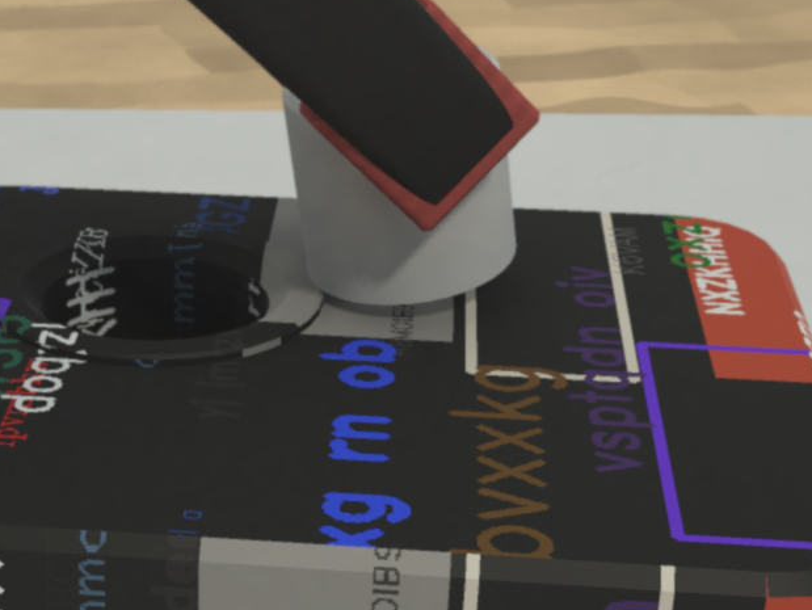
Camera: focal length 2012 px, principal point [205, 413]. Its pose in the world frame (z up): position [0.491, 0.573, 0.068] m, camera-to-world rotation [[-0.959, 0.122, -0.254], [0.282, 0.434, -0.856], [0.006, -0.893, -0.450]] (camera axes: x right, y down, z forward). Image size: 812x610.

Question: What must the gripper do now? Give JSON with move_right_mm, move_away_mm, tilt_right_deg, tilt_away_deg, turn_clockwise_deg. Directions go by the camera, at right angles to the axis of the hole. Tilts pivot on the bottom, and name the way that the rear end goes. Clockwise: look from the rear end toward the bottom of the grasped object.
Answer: {"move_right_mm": -27.4, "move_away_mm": -4.6, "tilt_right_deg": 9, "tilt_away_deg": 3, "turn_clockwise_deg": 0}

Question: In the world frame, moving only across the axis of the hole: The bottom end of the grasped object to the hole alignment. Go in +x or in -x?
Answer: +x

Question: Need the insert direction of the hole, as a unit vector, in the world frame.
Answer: [0.00, 0.00, -1.00]

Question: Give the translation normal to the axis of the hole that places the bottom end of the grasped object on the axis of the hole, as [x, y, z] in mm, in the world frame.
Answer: [27.4, -4.5, 0.0]

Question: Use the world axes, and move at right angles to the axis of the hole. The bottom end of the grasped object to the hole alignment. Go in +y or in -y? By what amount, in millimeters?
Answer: 4.5 mm -y

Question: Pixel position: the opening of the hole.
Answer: [154, 284]

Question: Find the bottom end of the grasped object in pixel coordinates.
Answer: [410, 255]

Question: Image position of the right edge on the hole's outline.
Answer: [269, 287]

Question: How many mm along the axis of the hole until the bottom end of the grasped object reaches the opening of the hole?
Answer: 2.1 mm

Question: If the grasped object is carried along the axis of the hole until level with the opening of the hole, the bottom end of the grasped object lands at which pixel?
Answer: [410, 273]
